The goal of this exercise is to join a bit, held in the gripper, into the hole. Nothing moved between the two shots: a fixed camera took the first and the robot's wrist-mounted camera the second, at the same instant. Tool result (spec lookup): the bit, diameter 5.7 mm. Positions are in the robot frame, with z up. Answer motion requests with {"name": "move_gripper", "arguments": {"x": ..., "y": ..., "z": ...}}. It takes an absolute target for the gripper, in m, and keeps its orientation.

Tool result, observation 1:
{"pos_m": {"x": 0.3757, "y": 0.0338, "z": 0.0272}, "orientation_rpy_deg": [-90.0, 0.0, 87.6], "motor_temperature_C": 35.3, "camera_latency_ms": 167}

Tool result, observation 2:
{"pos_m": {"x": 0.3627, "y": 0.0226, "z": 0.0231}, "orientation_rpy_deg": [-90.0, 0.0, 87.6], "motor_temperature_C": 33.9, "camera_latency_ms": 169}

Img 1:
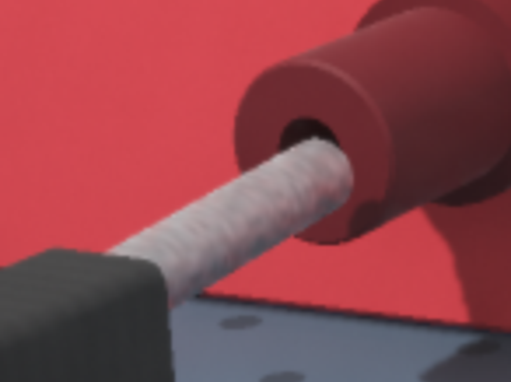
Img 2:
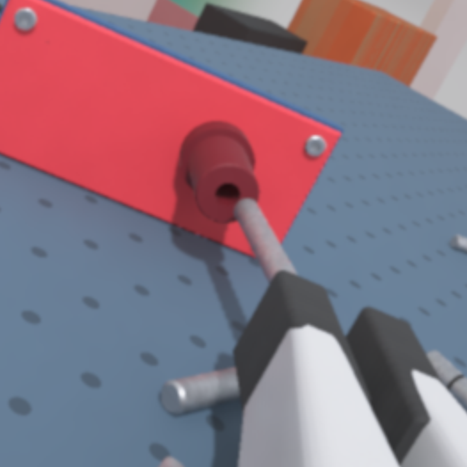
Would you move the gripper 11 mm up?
{"name": "move_gripper", "arguments": {"x": 0.3627, "y": 0.0226, "z": 0.0341}}

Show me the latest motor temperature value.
33.9 C

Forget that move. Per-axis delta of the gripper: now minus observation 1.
{"x": -0.0130, "y": -0.0112, "z": -0.0041}
